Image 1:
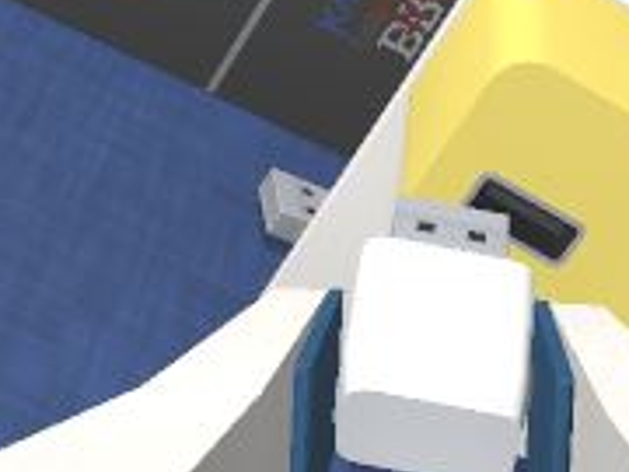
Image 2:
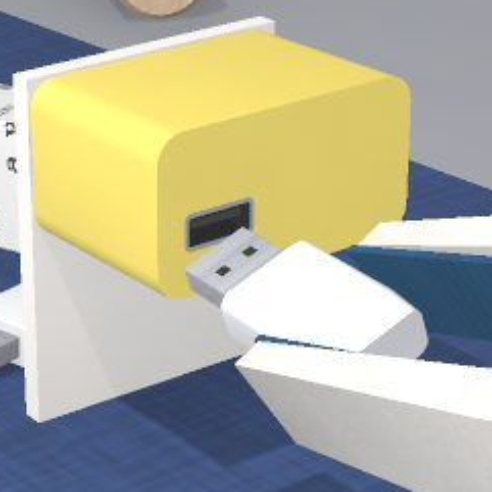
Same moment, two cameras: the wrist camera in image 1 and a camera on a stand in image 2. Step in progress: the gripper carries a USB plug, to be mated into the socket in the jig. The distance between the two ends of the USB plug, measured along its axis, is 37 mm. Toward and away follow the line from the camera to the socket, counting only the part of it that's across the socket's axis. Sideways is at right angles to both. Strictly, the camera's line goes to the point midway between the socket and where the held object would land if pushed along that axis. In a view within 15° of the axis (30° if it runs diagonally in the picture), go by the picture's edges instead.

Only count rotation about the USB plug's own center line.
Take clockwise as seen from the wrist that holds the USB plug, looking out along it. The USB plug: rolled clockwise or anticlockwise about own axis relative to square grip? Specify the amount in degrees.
Clockwise, 8°
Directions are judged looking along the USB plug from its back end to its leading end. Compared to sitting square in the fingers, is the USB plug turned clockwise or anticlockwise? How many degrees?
Clockwise, 8°
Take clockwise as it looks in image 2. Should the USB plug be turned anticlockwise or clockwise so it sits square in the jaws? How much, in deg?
Anticlockwise, 8°
